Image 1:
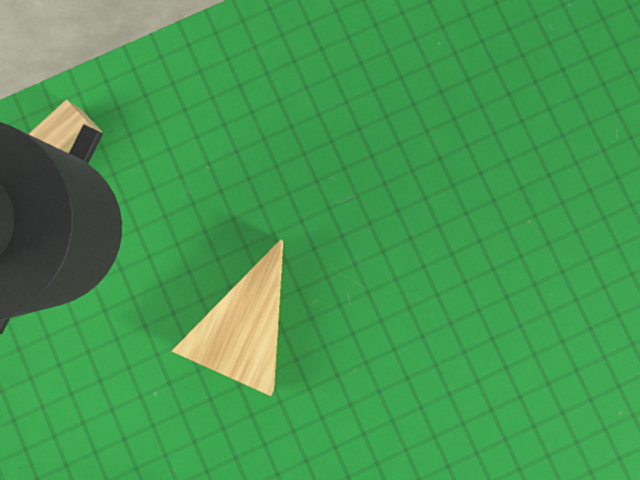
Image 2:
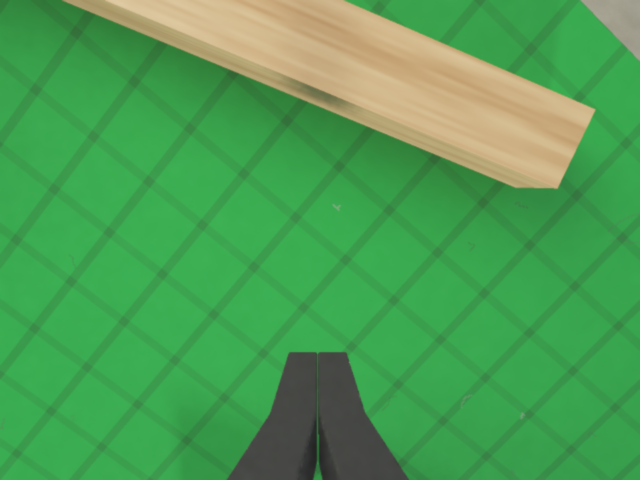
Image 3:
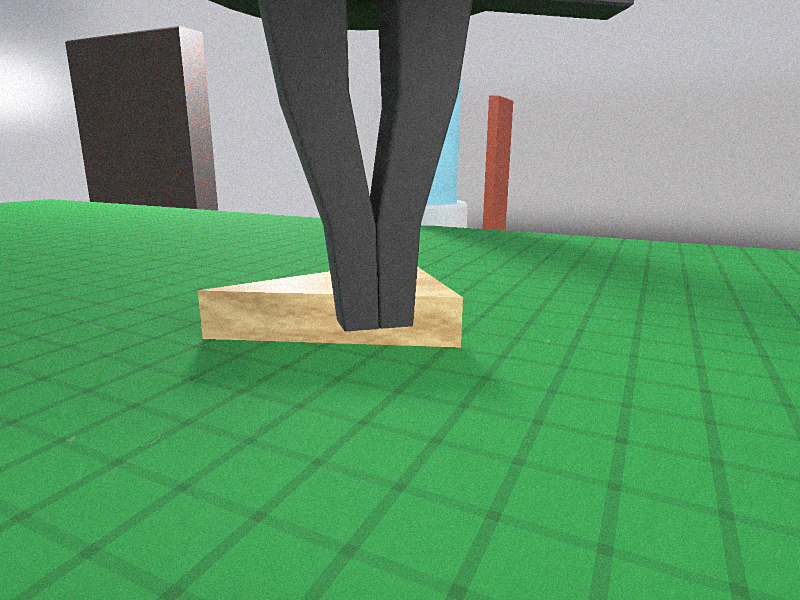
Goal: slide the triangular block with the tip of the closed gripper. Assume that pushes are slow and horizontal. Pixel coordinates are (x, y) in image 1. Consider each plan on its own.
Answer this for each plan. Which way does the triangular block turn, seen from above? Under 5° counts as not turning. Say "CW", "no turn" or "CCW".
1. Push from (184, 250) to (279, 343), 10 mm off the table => CW
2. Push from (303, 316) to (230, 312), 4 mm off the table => CCW
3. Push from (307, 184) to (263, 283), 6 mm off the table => no turn
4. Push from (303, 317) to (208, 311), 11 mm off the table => CCW
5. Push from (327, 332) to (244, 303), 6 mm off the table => CCW
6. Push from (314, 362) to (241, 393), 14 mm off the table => CW
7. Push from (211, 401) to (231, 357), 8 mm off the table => no turn
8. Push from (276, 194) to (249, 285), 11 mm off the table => CW
